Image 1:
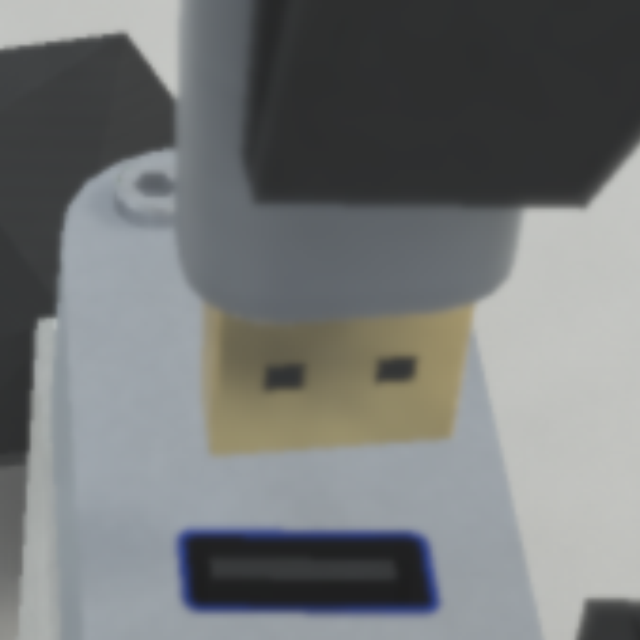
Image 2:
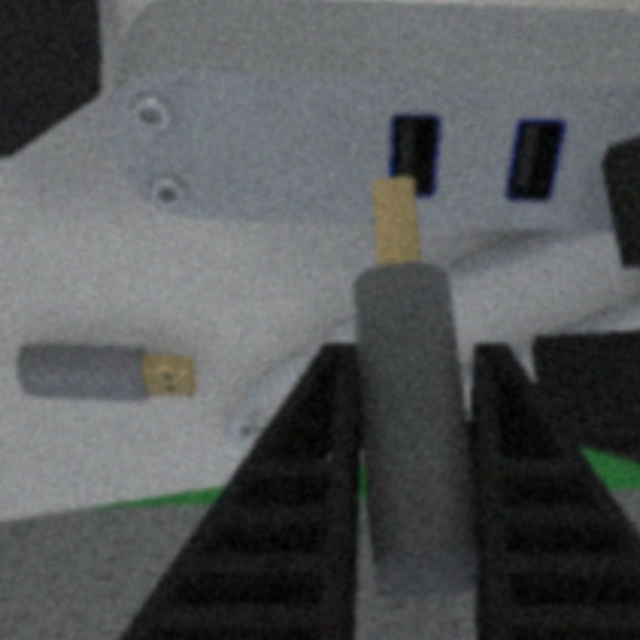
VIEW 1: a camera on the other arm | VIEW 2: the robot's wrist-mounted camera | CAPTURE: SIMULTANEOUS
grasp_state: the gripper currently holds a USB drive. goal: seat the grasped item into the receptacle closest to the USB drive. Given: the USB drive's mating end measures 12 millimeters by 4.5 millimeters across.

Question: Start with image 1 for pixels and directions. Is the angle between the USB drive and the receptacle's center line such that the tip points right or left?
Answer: right
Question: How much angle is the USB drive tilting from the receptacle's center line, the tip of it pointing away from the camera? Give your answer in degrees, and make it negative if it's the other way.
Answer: 6
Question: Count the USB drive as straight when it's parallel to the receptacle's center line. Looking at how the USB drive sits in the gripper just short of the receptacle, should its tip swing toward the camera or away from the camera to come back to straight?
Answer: Its tip should swing 6° toward the camera.
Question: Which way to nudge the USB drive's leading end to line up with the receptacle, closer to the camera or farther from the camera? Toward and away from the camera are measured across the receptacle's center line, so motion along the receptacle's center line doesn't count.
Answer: closer
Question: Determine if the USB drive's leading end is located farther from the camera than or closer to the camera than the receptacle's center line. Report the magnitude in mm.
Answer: 2.2 mm farther
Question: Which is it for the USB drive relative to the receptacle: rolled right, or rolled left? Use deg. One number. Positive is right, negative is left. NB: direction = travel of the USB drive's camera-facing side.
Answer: 3
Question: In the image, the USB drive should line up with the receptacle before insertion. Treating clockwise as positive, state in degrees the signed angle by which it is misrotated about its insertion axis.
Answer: -3°
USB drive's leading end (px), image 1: (325, 416)
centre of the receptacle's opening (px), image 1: (307, 571)
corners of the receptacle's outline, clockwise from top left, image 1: (183, 534), (420, 537), (433, 609), (190, 607)
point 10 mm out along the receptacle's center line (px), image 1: (334, 432)
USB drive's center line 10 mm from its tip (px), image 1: (339, 274)
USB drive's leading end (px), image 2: (393, 212)
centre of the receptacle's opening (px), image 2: (413, 157)
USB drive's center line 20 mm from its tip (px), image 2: (407, 367)
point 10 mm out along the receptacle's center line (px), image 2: (413, 220)
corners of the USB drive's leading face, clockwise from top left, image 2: (370, 178), (413, 175), (413, 243), (374, 246)
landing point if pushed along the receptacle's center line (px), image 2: (394, 157)
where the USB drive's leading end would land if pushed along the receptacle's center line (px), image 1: (302, 538)
